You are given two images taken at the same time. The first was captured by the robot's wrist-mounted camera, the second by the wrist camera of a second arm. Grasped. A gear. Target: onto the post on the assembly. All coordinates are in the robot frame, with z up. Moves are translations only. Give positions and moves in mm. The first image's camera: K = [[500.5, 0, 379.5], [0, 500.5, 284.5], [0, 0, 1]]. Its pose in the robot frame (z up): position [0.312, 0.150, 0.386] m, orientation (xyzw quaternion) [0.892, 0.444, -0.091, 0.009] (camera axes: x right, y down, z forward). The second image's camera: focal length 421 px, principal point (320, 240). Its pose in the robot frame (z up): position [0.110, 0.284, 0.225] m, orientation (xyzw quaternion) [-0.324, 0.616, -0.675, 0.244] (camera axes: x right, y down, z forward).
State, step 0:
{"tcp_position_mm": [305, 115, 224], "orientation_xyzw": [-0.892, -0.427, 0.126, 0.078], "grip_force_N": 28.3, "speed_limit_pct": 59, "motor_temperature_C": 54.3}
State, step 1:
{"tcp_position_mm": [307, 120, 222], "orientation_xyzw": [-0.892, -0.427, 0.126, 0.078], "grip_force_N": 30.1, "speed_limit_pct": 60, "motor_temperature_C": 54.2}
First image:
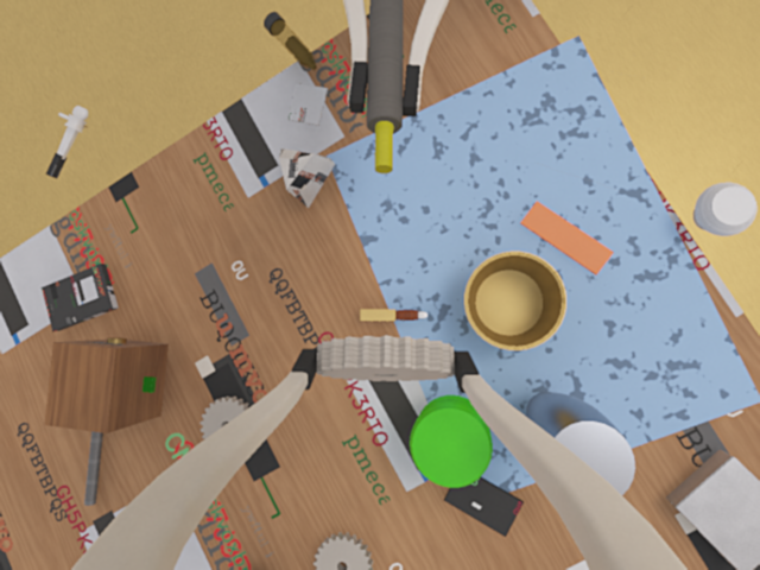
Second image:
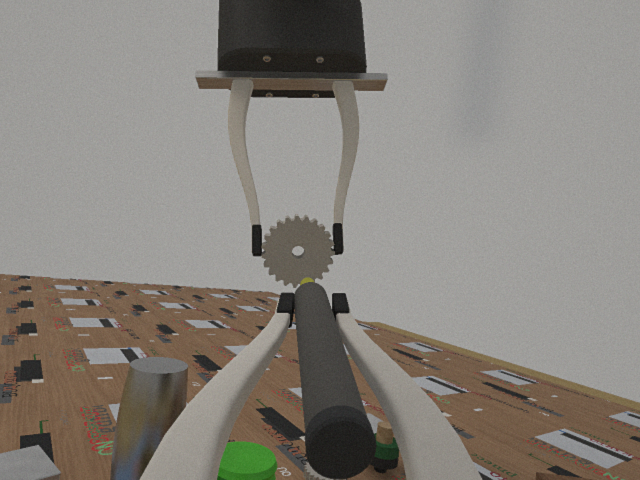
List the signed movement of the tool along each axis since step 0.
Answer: [2, 5, -2]
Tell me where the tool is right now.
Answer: [307, 120, 222]
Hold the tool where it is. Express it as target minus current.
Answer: [0, 0, 0]
